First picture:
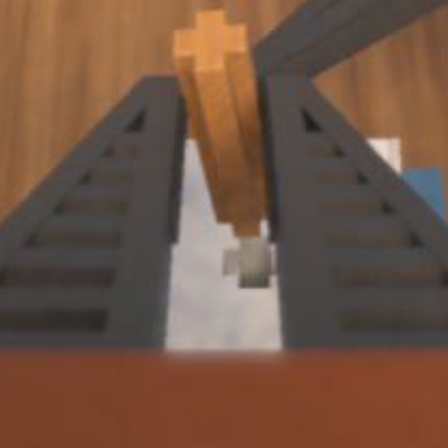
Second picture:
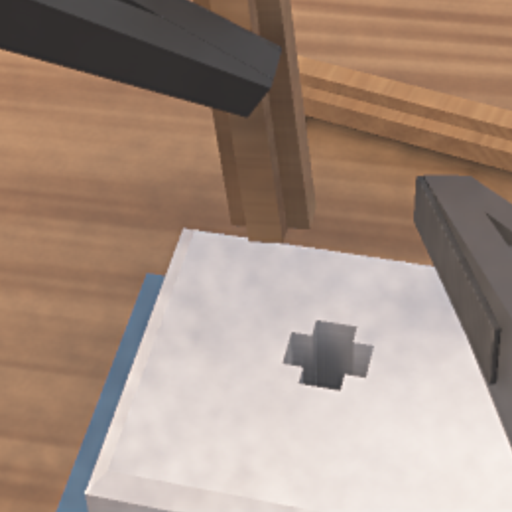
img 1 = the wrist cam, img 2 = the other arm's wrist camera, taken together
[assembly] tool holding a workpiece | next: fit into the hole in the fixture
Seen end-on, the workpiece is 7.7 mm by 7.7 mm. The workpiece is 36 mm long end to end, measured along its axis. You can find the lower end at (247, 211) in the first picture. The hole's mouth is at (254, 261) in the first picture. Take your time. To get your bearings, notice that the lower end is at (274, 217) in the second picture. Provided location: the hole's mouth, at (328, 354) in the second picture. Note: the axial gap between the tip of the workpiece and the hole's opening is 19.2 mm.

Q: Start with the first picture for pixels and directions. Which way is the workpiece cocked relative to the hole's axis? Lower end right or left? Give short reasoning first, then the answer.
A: Lower end at (247, 211)
30 mm back along its center line: (216, 72)
If it were straight, that would be at (235, 49)
The difference has a component of 19.9 px left
At about 9.3 px/mm, that's 19.9 / 9.3 = 2.1 mm
Its top leans asin(2.1 / 30) = 4° that way, so its lower end points right
=> Right
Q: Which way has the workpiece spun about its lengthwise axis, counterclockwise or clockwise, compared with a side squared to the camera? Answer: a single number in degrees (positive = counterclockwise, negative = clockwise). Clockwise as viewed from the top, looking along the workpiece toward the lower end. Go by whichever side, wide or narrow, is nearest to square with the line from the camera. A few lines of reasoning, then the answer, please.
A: Across its lower end, its midline runs from (216, 213) to (278, 209)
Square to the camera, that would run from (217, 218) to (277, 204)
So it's rolled about 10° clockwise
=> -10
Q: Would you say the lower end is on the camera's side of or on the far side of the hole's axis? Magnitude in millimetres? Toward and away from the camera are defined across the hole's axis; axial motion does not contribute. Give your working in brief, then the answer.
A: The first picture: lower end at (247, 211), hole at (254, 261)
The second picture: lower end at (274, 217), hole at (328, 354)
Let g be the gap along the axis, d the offset away from the first picture's camera, and s the offset to the right in the first picture
s ≈ -0.4 mm
In the first picture it looks 6.3 mm out along the axis: 0.55 g + 0.83 d = 6.3
In the second picture it looks 13.1 mm out along the axis: 0.64 g - 0.09 d - 0.76 s = 13.1
Solving: g = 19.3 mm, d = -5.2 mm
=> Camera's side, 5.2 mm
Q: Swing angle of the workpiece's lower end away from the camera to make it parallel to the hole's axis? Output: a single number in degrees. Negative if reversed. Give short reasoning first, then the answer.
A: Lower end at (247, 211)
30 mm back along its center line: (216, 72)
If it were straight, that would be at (235, 49)
The difference has a component of 20.2 px towards the camera
At about 6.89 px/mm, that's 20.2 / 6.89 = 2.9 mm
Its top leans asin(2.9 / 30) = 6° that way, so its lower end points away from the camera
=> -6
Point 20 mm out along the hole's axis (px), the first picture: (248, 174)
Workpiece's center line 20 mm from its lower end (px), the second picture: (248, 47)
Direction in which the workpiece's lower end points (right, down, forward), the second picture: [0.17, 0.76, 0.63]
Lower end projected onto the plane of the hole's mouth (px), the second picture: (278, 346)
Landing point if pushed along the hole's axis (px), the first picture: (253, 294)
